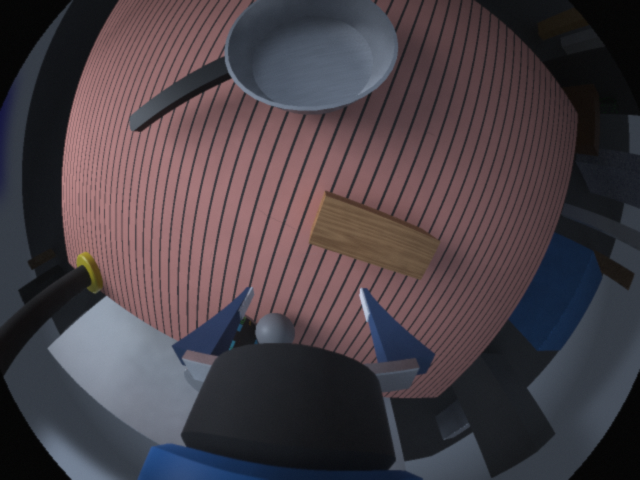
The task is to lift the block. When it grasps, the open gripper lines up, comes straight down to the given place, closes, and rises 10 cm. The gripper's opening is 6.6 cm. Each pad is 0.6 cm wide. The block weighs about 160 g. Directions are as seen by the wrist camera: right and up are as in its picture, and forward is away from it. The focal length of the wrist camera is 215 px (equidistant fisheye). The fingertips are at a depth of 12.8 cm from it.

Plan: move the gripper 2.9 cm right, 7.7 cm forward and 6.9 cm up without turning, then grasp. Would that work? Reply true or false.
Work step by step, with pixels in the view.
Open fingertips: (307, 201) and (374, 202)
Their height above the table: 2.2 cm
Way in: clear.
The fingers overlap it by 2.4 cm from their tips.
They meet a corner or a slope.
That's too steep for friction to hold.
Answer: false

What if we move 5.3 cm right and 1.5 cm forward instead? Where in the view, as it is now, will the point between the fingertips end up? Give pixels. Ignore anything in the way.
(383, 285)

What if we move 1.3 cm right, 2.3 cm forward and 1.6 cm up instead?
(326, 262)
